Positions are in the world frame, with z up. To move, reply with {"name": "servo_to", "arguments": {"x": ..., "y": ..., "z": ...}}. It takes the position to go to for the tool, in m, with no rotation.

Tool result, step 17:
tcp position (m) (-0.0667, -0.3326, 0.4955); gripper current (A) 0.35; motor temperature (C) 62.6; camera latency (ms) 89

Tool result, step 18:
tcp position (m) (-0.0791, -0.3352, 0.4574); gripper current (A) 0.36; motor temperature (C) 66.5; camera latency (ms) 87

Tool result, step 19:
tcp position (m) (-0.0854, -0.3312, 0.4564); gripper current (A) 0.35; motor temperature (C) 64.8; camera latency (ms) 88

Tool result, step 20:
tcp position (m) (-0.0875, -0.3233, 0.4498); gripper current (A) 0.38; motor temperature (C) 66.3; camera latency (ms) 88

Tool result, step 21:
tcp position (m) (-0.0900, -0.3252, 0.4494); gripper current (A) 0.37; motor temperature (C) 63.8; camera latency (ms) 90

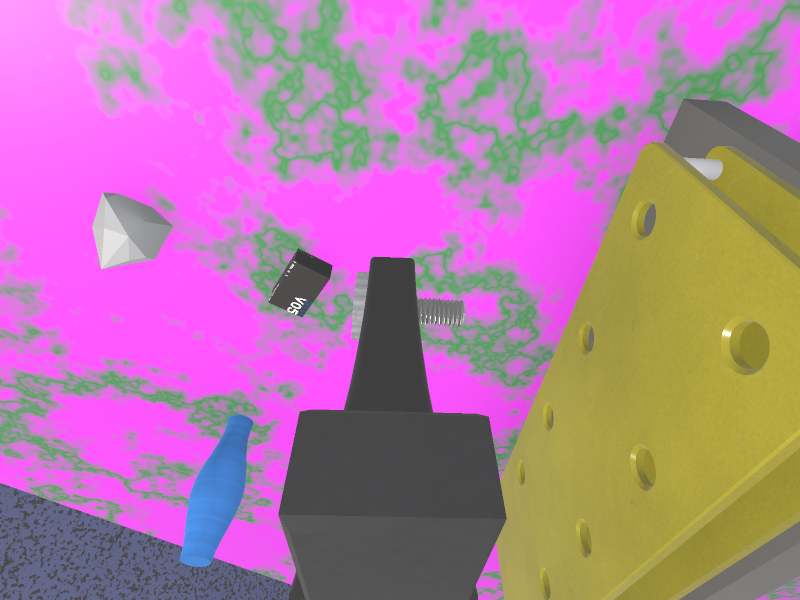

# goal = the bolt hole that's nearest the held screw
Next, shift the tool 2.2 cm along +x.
{"name": "servo_to", "arguments": {"x": -0.0680, "y": -0.3252, "z": 0.4494}}
